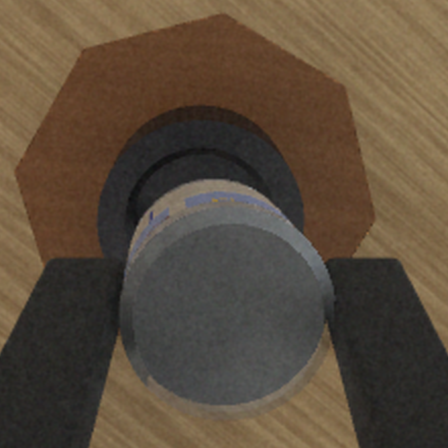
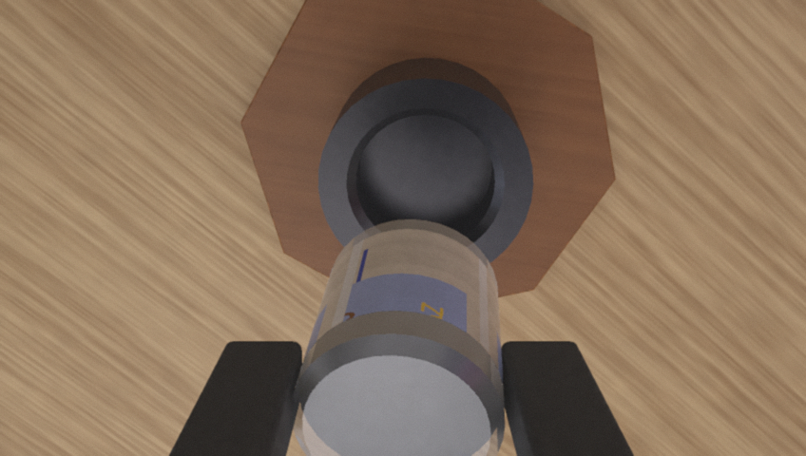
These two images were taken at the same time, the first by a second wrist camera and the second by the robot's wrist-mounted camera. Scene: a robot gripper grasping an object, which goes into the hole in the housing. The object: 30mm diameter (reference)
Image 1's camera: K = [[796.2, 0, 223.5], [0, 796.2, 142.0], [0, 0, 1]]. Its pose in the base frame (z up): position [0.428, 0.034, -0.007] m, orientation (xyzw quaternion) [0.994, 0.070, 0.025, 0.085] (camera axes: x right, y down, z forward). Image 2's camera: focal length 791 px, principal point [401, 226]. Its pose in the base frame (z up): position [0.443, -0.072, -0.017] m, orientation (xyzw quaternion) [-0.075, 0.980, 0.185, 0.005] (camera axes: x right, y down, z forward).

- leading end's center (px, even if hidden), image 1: [212, 259]
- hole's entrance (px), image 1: [201, 222]
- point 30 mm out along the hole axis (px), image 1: [202, 263]
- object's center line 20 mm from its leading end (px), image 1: [220, 287]
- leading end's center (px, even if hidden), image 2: [413, 288]
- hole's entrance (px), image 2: [425, 185]
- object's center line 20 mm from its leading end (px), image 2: [405, 356]
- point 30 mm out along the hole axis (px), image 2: [423, 234]
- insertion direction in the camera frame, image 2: [0.04, -0.36, 0.93]
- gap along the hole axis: 43.2 mm
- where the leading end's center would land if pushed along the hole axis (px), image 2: [418, 207]
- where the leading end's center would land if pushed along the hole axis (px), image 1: [207, 201]

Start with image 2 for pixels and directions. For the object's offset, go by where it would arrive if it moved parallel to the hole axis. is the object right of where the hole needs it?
no

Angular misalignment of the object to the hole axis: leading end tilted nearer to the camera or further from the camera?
nearer

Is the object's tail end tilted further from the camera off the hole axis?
yes

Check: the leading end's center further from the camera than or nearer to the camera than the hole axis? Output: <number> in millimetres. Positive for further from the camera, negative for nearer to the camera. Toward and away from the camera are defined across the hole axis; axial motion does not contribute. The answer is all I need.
5.2
